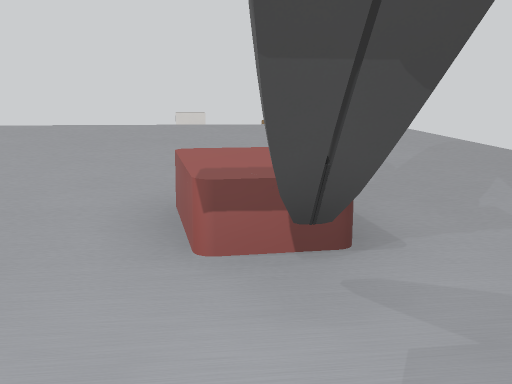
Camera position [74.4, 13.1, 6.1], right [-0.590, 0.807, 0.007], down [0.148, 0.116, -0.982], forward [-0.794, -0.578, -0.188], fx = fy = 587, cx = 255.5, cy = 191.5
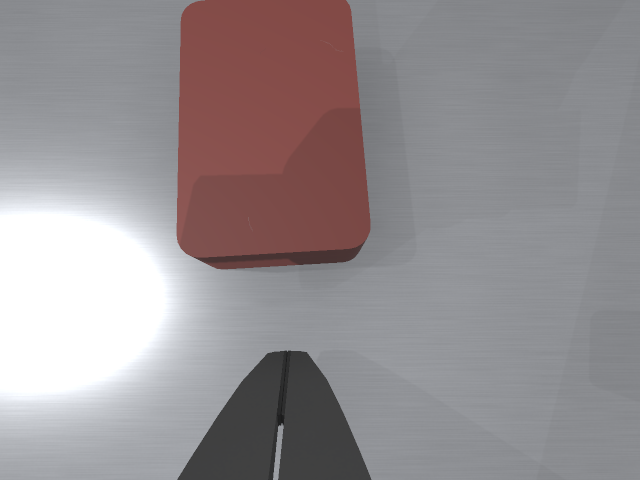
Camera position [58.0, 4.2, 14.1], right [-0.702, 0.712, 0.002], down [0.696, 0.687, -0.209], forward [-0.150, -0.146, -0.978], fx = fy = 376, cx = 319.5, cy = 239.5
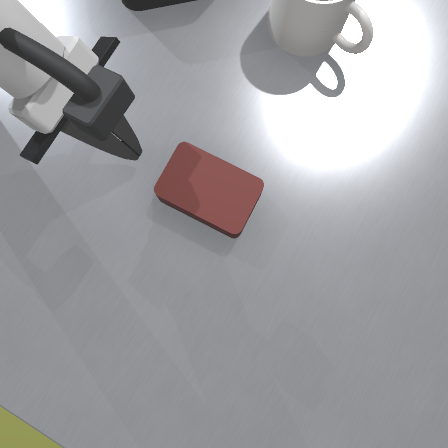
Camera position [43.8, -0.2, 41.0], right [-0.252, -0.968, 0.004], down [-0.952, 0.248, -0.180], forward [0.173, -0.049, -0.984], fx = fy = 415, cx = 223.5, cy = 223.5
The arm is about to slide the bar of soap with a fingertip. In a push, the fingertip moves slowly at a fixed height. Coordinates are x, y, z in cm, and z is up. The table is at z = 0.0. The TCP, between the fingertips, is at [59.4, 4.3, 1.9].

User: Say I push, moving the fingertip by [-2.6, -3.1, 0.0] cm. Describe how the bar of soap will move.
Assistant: It slides along with almost no turn.

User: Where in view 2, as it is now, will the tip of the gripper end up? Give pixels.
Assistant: [277, 230]

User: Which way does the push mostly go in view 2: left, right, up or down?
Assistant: up
